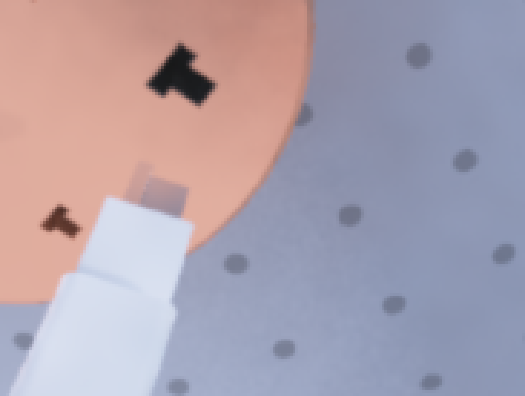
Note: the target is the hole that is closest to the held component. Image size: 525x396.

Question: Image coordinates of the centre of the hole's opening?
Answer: (185, 80)
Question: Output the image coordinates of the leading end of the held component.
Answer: (160, 187)
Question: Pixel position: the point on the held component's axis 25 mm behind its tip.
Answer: (100, 351)
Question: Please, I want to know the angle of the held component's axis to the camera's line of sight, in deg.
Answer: 44°
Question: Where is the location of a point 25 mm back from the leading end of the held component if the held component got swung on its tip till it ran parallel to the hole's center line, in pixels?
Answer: (141, 313)
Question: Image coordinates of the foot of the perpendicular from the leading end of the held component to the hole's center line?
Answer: (177, 161)
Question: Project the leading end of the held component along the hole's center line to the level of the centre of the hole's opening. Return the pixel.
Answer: (171, 103)
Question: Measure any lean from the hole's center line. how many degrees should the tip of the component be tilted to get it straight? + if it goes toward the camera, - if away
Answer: -14°
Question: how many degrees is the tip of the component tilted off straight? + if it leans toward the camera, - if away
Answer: +14°
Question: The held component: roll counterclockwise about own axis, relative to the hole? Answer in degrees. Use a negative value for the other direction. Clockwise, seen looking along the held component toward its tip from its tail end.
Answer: 22
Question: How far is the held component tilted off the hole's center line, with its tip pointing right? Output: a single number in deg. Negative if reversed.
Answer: 8
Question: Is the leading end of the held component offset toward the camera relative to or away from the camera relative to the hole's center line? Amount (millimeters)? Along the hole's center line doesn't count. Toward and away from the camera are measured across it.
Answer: away, 4 mm
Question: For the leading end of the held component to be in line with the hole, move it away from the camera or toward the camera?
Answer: toward
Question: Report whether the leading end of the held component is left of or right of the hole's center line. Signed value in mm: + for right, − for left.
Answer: -2
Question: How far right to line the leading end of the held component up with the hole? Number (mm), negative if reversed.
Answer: 2
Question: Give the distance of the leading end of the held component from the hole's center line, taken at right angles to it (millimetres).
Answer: 4 mm
